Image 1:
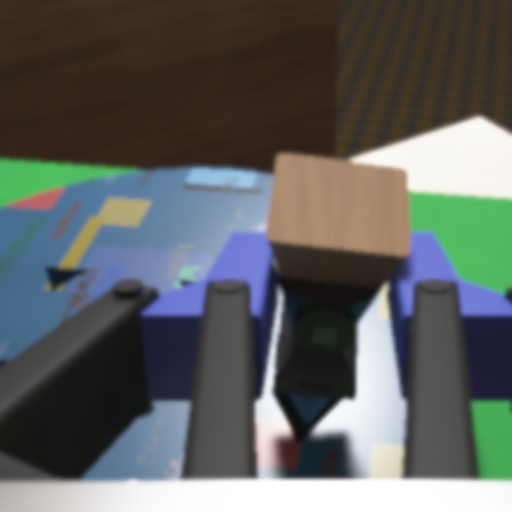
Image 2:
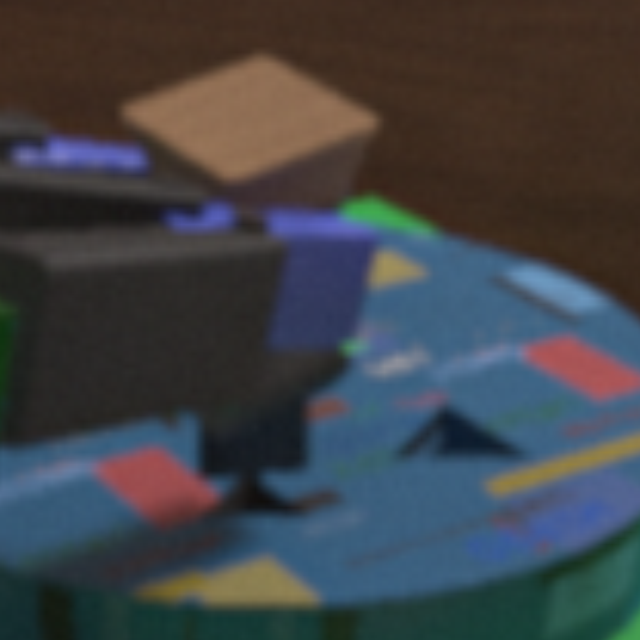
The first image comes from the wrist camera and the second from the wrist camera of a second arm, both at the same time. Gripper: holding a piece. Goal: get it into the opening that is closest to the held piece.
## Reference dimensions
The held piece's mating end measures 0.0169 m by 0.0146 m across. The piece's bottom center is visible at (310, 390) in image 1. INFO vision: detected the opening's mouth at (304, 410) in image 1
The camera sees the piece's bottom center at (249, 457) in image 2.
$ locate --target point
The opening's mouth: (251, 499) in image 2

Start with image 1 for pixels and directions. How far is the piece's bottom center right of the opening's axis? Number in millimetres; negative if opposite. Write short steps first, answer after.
Bottom at (310, 390), opening at (304, 410)
Gap along the axis ≈ 8.3 mm
Pushed straight in, it lands at (310, 416)
Its miss has a component of 5.4 px right
Scale that way ≈ 4.52 px/mm
Offset = 5.4 / 4.52 = 1.2 mm
=> 1.2
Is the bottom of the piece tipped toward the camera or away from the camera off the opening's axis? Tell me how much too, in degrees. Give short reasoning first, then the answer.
If it were straight, the piece would be seen about 45° from end-on
It's seen about 38° from end-on
Its tail end leans 45 - 38 = 7° toward the camera, so its bottom points away from the camera
=> away, 7°
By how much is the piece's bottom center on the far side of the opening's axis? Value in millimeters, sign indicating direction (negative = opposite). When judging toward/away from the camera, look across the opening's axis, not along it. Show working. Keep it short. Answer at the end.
Image 1: bottom at (310, 390), opening at (304, 410)
Image 2: bottom at (249, 457), opening at (251, 499)
Let g be the gap along the axis, d the offset away from image 1's camera, and s the offset to the right in image 1
s ≈ 1.2 mm
In image 1 it looks 4.3 mm out along the axis: 0.69 g + 0.72 d = 4.3
In image 2 it looks -0.6 mm across the axis (right is positive): 0.74 d + 0.67 s = -0.6
Solving: g = 8.2 mm, d = -1.9 mm
=> -1.9
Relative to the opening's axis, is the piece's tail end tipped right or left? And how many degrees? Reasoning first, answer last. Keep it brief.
Bottom at (310, 390)
50 mm back along its center line: (338, 215)
If it were straight, that would be at (310, 192)
The difference has a component of 27.4 px right
At about 5.64 px/mm, that's 27.4 / 5.64 = 4.9 mm
Its tail end leans asin(4.9 / 50) = 6° that way, so its bottom points left
=> right, 6°
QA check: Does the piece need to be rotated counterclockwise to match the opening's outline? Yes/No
No
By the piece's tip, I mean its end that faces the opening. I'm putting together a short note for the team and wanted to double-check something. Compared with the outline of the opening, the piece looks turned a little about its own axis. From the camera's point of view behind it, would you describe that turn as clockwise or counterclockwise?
Counterclockwise
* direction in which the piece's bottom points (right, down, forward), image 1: [-0.12, 0.73, 0.68]
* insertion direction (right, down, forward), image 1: [-0.02, 0.81, 0.58]
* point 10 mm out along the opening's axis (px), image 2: (254, 440)
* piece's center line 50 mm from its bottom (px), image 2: (248, 138)
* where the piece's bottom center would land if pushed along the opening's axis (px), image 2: (247, 506)
